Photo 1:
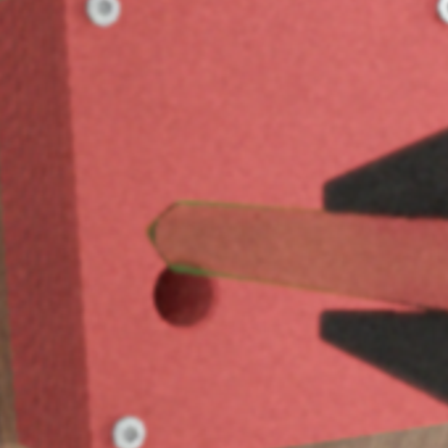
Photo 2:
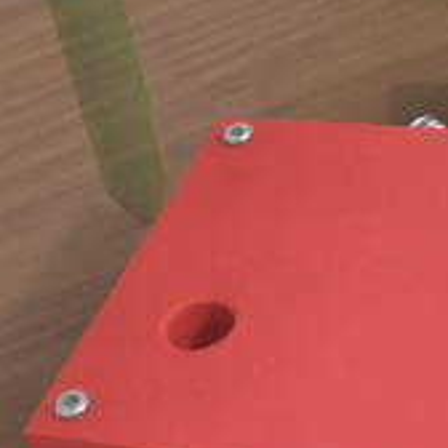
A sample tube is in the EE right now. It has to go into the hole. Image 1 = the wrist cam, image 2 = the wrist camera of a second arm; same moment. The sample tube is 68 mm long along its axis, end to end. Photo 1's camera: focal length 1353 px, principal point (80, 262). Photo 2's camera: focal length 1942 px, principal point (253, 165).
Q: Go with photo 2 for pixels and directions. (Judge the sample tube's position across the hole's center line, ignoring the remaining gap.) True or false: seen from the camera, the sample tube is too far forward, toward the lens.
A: False
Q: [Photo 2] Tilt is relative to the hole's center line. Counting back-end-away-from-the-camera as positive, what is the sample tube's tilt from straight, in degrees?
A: -6 degrees
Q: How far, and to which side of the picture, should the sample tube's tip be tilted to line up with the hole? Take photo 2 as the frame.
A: 2° to the right
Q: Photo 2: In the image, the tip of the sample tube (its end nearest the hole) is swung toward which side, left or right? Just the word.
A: left
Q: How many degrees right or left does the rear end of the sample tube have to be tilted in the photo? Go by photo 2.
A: 2° left.
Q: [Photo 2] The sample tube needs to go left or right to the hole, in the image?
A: Right
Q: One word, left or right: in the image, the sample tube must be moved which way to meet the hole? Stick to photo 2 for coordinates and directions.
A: right
